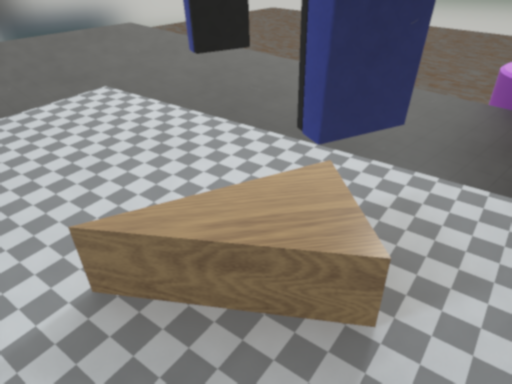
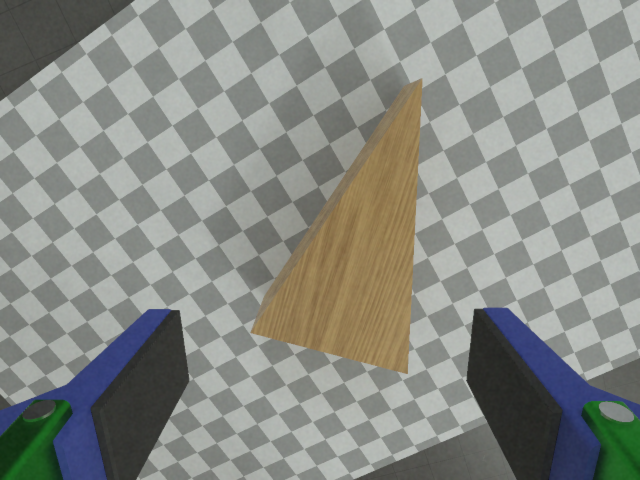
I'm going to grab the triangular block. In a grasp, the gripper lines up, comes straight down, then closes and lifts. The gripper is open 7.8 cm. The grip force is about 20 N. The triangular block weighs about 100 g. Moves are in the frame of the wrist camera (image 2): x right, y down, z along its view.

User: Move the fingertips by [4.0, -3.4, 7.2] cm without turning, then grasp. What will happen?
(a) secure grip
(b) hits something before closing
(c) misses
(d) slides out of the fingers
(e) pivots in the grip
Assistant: b

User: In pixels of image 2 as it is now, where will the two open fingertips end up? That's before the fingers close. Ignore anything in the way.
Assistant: [326, 229] and [497, 227]

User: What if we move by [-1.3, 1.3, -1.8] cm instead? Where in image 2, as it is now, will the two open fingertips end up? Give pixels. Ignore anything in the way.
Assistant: [103, 423] and [441, 425]

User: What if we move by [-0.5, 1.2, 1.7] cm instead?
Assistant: [187, 369] and [431, 369]

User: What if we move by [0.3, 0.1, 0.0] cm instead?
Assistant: [196, 350] and [480, 350]

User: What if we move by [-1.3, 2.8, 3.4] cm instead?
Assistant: [181, 398] and [396, 398]

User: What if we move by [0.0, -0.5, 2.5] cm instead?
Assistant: [210, 312] and [440, 311]

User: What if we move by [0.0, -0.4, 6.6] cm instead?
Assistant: [236, 297] and [412, 296]

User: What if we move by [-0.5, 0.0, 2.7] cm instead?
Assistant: [198, 325] and [425, 324]
